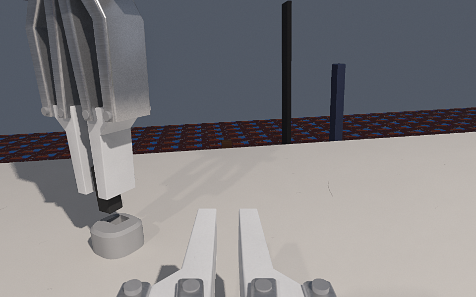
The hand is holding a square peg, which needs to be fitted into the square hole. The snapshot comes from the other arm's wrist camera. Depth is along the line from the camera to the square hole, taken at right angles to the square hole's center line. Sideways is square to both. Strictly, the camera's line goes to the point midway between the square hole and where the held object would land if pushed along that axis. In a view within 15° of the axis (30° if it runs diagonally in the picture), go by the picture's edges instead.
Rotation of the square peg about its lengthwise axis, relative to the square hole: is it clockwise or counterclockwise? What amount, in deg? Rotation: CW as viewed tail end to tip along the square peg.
Counterclockwise, 4 degrees
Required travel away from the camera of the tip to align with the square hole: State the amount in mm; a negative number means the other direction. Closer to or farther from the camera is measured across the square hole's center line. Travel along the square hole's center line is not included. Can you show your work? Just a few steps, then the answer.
Tip at (111, 209), square hole at (118, 219)
Gap along the axis ≈ 8.1 mm
Pushed straight in, it lands at (113, 221)
Its miss has a component of 1.3 px towards the camera
Scale that way ≈ 0.71 px/mm
Offset = 1.3 / 0.71 = 1.8 mm
Final answer: +1.8
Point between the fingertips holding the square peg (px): (107, 189)
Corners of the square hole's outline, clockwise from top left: (105, 220), (119, 214), (130, 218), (116, 225)
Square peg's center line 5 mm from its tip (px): (109, 201)
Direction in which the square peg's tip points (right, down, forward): [0.06, 0.95, 0.29]
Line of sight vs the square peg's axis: 66 degrees
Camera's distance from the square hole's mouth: 22.2 cm
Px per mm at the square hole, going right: 1.8
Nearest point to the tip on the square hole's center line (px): (116, 207)
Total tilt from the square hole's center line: 2 degrees
